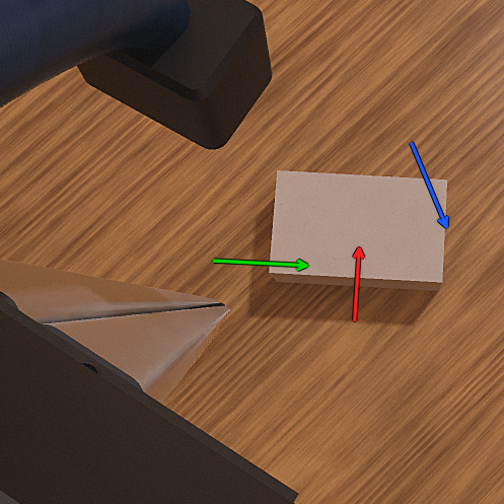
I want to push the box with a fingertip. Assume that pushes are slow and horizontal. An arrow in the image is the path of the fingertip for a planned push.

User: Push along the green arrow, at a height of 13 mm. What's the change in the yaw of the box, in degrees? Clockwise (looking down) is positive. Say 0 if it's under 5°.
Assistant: -11

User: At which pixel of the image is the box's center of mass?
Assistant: (360, 232)
